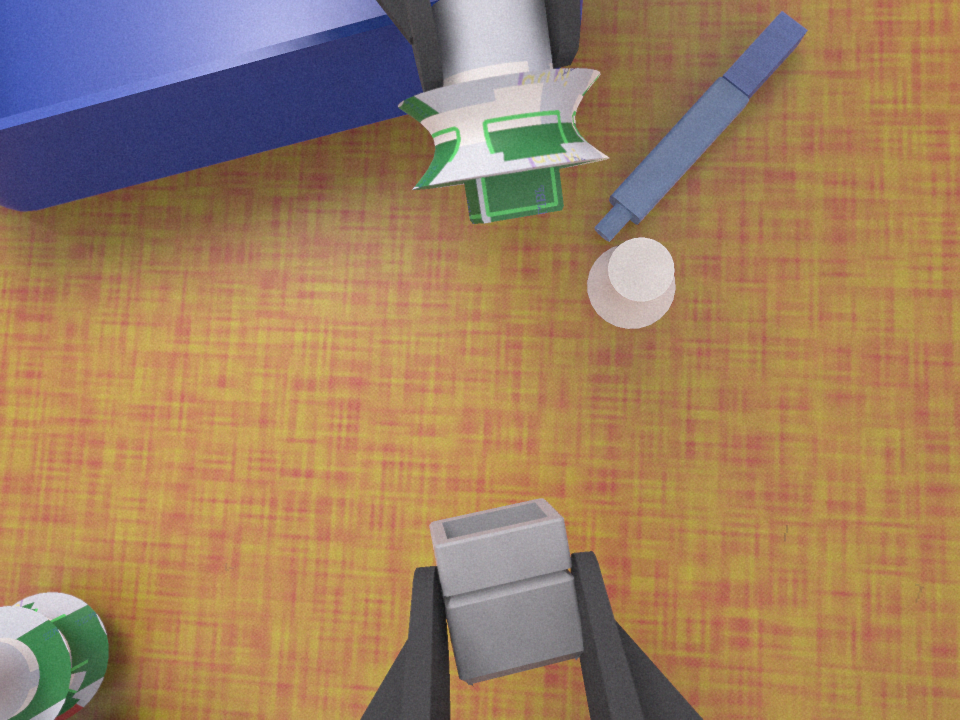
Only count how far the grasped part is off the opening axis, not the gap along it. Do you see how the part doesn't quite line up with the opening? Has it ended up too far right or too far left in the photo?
It's ended up too far right.
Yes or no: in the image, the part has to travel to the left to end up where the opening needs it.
Yes
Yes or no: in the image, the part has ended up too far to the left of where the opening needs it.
No
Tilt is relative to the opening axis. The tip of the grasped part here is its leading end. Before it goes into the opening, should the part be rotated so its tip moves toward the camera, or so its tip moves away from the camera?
It should be rotated so its tip moves toward the camera.
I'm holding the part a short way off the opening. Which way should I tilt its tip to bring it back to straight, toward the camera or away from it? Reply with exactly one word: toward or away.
toward
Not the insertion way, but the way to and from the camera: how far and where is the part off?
7.2 mm too far from the camera
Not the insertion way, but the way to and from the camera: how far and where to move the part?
7.2 mm closer to the camera
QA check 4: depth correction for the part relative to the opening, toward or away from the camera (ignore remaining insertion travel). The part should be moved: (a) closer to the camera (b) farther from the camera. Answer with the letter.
a
